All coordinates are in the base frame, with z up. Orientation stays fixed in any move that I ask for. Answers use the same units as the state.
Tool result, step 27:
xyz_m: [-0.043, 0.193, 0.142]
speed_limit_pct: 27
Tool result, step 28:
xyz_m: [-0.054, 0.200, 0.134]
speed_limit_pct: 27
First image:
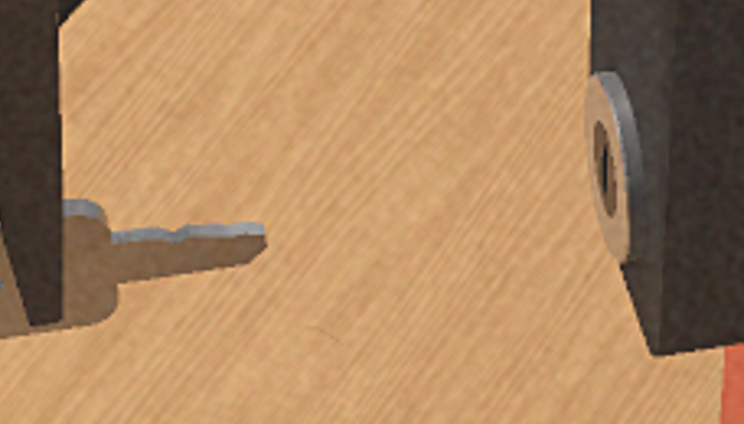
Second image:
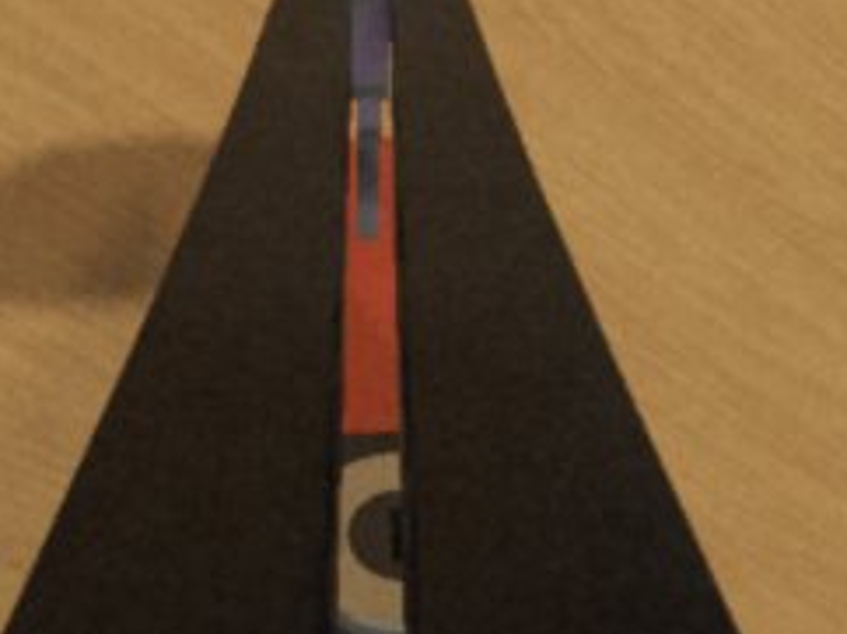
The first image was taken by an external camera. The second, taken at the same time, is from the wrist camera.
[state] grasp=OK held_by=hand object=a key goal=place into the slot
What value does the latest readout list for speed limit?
27%
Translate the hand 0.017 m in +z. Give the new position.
[-0.054, 0.200, 0.151]
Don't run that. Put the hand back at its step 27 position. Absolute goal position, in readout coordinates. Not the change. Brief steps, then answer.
Now at [-0.054, 0.200, 0.134]
Move by [0.011, -0.007, 0.008]
x: -0.054 + 0.011 = -0.043
y: 0.200 - 0.007 = 0.193
z: 0.134 + 0.008 = 0.142
So: [-0.043, 0.193, 0.142]
